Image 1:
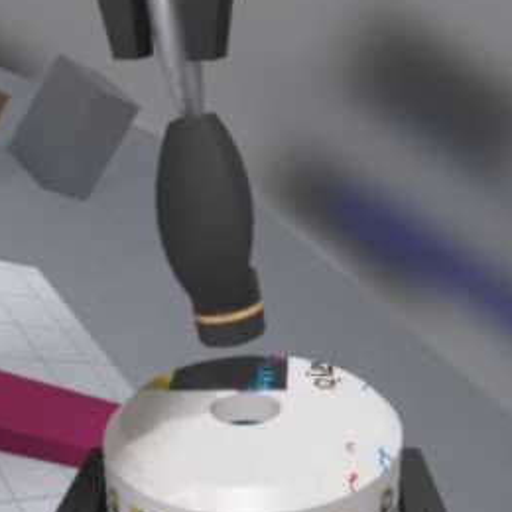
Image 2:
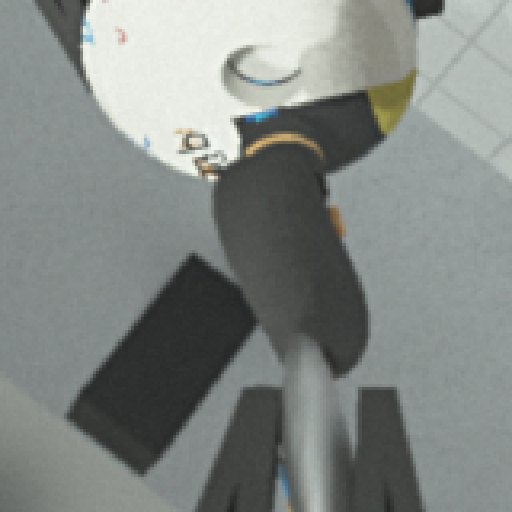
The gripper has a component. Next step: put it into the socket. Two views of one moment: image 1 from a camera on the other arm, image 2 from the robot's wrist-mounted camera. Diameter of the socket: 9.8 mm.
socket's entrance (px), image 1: [245, 406]
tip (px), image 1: [232, 334]
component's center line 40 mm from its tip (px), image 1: [179, 47]
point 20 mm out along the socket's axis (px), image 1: [243, 270]
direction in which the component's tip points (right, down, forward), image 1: [0.16, 0.96, 0.22]
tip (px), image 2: [279, 146]
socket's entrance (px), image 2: [261, 78]
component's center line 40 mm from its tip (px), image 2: [316, 432]
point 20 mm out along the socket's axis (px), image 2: [244, 191]
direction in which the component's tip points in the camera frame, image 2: [-0.17, -0.57, 0.81]
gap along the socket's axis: 9.4 mm
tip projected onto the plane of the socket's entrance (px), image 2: [285, 96]
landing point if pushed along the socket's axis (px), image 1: [234, 395]
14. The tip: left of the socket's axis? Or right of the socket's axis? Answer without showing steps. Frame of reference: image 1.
left
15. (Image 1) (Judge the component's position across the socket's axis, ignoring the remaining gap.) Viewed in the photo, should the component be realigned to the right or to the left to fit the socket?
Right
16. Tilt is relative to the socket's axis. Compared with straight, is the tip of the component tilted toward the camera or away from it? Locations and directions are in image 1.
The tip is tilted 3° toward the camera.
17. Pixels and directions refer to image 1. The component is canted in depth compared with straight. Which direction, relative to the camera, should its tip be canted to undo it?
Away from the camera
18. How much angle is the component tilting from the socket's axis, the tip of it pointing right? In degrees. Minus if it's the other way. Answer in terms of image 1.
9
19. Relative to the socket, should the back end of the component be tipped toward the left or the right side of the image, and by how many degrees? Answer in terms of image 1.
Toward the right side, 9 degrees
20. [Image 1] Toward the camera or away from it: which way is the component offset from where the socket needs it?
Away
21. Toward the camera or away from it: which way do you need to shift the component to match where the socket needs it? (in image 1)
Toward
